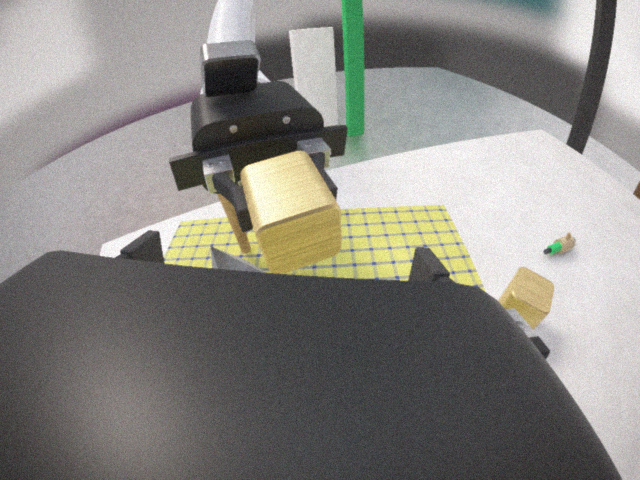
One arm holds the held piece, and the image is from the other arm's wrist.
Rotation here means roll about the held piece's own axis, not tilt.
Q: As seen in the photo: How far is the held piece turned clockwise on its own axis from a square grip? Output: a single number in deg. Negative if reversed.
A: -8

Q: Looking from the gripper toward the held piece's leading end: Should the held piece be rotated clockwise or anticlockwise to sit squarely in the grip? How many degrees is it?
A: Anticlockwise, 8 degrees

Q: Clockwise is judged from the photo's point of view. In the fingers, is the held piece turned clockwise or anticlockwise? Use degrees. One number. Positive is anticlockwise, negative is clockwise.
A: 8

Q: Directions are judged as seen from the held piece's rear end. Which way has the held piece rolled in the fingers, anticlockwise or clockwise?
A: Clockwise
